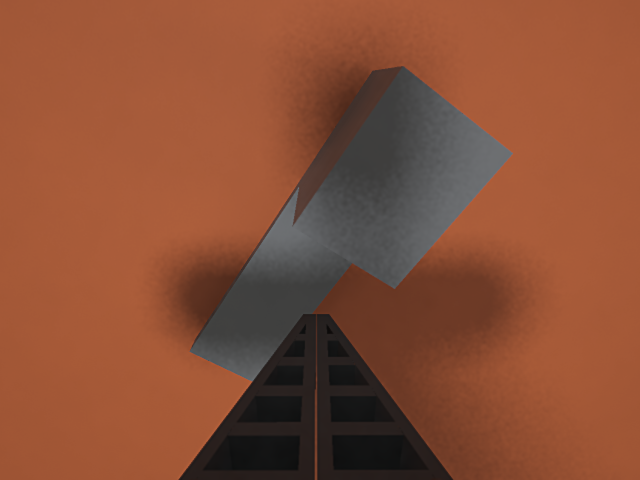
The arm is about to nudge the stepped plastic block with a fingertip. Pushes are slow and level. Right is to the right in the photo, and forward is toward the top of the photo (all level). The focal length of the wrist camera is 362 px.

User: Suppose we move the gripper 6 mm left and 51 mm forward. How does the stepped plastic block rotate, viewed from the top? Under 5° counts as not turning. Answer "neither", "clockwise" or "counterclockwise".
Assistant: clockwise

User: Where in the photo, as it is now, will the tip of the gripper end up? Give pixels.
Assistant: [290, 153]

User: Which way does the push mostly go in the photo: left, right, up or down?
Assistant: up

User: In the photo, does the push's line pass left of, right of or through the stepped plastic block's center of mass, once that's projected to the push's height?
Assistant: Left of it
